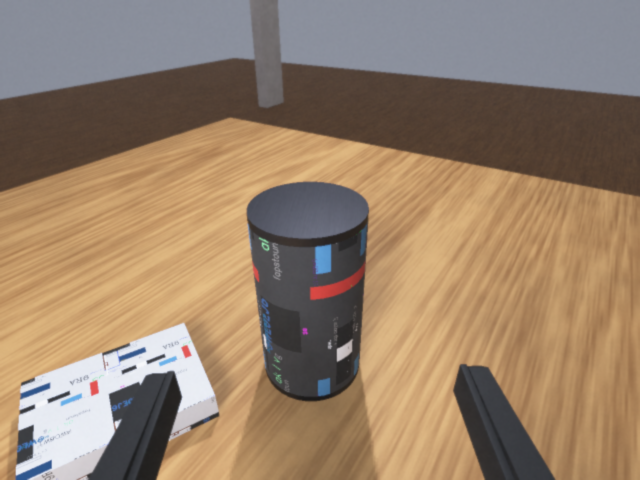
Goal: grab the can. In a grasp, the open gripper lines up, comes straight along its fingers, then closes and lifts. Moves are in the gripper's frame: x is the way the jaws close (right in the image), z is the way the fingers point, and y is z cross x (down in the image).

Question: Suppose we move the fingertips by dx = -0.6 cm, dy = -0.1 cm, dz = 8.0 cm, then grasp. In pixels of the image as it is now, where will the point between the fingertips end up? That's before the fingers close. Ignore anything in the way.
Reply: (303, 241)

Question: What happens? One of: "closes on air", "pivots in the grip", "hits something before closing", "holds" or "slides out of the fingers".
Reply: slides out of the fingers

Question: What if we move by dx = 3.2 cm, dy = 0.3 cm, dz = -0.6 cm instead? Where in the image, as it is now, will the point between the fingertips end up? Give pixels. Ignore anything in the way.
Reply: (423, 399)

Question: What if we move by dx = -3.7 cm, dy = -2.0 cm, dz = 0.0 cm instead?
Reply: (189, 337)

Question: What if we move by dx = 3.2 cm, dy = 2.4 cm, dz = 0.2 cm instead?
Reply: (409, 419)

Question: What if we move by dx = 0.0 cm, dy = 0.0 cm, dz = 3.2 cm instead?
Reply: (316, 310)

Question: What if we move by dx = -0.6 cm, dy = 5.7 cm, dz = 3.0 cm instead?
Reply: (304, 407)

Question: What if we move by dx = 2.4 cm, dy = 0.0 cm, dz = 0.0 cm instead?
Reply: (395, 378)

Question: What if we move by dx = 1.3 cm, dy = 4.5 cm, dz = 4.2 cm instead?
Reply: (345, 367)

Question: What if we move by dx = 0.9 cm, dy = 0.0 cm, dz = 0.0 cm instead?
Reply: (345, 379)
